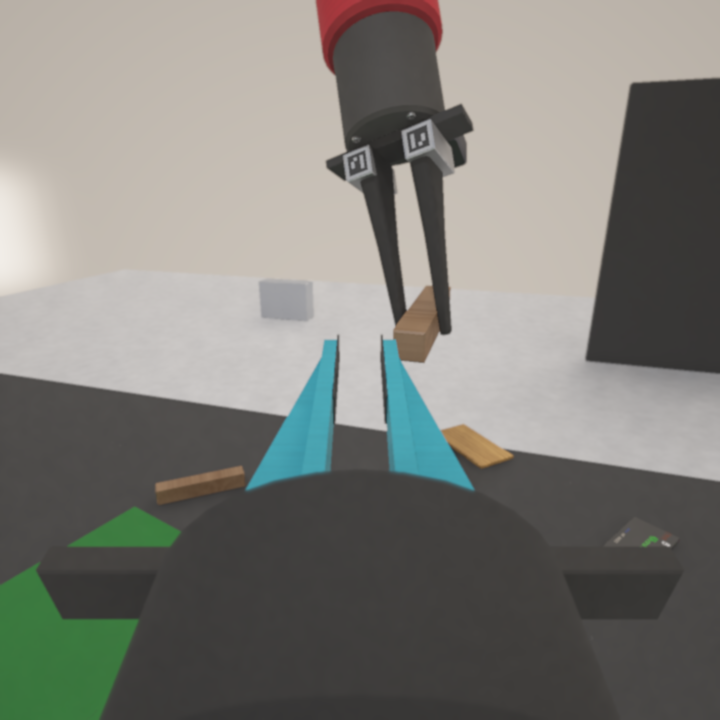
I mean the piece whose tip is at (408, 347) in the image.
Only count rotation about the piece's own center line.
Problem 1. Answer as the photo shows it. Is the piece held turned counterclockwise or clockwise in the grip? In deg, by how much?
18° clockwise
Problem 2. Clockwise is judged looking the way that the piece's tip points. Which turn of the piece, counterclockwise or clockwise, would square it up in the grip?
Clockwise
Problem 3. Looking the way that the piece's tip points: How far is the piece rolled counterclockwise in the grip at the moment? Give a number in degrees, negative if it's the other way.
18
